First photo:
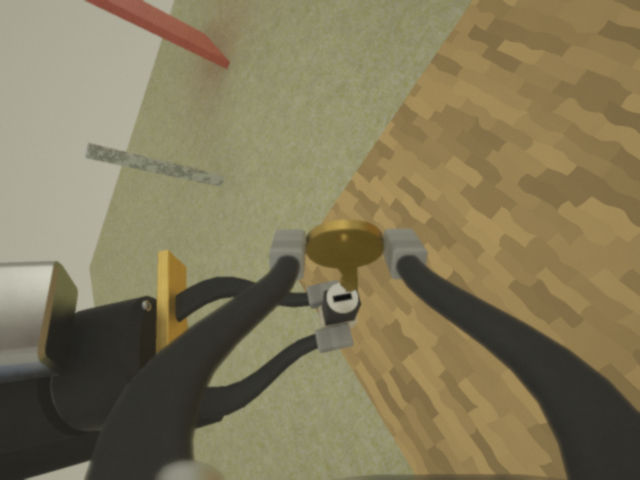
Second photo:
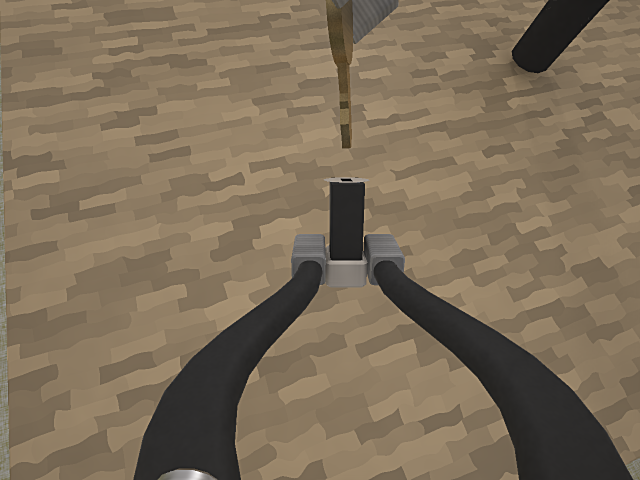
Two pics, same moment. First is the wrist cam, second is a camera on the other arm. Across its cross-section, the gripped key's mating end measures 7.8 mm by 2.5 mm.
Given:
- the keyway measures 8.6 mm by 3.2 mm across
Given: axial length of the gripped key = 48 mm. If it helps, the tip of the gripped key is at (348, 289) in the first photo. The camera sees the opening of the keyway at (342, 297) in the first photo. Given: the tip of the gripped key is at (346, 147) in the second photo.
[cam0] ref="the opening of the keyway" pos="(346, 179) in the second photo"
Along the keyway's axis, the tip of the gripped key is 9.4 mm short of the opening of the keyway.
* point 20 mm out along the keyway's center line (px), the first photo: (347, 279)
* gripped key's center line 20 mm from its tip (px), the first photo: (346, 267)
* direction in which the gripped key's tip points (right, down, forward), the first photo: [0.11, 0.53, 0.84]
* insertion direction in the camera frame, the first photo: [-0.04, 0.49, 0.87]
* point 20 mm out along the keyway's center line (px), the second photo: (347, 109)
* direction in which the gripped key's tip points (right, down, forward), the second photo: [0.07, 0.91, 0.40]
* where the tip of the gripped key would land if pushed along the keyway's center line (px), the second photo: (346, 179)
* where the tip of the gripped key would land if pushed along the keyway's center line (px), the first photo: (346, 297)

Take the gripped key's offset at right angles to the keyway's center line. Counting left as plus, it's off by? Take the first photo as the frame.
-1.6 mm

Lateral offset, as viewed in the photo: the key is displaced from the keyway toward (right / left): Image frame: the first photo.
Right

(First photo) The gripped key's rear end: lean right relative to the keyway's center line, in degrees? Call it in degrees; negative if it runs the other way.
-9

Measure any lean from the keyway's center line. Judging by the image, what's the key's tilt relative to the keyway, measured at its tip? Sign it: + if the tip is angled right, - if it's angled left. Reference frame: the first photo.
9°

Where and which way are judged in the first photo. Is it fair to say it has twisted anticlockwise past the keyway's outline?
No

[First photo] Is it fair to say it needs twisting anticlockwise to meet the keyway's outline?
Yes

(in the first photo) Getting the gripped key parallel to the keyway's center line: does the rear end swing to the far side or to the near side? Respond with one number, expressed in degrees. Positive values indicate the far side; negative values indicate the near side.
0

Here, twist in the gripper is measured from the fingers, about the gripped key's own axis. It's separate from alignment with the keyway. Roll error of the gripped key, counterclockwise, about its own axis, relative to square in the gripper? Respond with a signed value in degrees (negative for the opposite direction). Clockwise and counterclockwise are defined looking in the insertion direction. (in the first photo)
0

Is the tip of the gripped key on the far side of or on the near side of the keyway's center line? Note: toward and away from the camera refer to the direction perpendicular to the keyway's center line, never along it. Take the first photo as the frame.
far side
